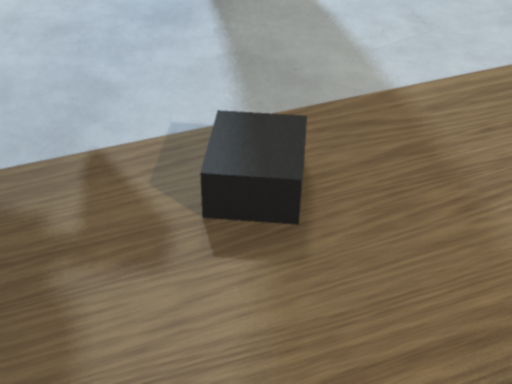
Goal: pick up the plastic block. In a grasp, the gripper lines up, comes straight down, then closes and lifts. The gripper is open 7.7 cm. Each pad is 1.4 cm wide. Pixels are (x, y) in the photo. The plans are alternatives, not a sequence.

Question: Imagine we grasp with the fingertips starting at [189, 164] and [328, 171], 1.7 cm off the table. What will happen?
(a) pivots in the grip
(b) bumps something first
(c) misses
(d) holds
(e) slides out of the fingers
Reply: d

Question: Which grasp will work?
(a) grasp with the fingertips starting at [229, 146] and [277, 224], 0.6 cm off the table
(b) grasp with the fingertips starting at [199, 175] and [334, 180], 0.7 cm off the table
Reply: (b)

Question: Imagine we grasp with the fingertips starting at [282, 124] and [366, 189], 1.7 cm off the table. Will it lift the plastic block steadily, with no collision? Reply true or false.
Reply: false

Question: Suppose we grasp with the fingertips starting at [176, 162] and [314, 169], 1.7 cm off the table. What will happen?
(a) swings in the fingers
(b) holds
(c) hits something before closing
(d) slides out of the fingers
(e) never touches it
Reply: b

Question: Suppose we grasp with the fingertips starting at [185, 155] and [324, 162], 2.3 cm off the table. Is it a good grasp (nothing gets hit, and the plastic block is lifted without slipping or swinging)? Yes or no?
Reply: Yes

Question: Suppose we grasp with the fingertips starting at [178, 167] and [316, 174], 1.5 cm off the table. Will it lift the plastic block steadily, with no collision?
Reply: Yes

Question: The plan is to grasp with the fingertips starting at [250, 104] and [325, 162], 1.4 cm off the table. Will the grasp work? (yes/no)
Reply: no

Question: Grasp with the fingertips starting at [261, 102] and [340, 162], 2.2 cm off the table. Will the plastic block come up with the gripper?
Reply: No.

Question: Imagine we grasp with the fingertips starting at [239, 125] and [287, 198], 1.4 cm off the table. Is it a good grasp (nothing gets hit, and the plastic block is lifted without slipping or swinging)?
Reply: No.

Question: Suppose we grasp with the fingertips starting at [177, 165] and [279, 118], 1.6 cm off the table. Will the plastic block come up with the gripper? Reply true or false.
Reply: false

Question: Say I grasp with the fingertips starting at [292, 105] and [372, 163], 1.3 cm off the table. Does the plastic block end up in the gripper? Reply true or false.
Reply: false

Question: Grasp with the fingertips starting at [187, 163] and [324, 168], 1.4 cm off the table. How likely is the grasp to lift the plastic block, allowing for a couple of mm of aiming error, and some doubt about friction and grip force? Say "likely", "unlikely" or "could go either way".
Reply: likely
